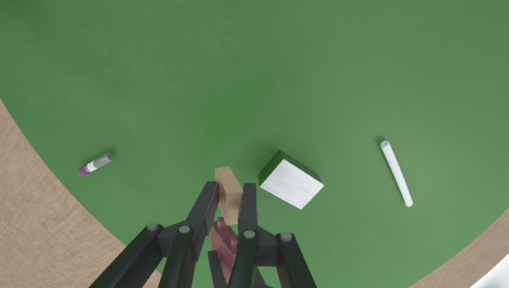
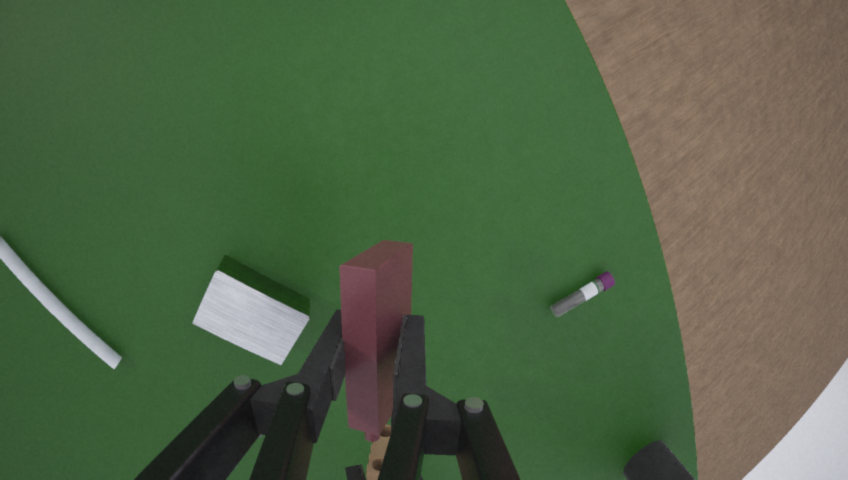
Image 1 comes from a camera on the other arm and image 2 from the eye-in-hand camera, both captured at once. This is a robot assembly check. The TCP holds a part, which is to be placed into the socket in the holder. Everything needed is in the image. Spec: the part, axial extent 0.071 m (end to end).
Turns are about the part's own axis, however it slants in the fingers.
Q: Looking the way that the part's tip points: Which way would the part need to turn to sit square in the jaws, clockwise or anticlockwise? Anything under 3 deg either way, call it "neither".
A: anticlockwise
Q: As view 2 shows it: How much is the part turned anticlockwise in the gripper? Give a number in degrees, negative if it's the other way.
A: -15
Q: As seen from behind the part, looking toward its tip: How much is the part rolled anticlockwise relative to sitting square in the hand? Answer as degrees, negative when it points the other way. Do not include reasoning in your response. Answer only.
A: -15
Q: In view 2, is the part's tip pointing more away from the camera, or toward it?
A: away
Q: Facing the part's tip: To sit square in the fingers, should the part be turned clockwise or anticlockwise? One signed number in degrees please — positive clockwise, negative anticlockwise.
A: 15
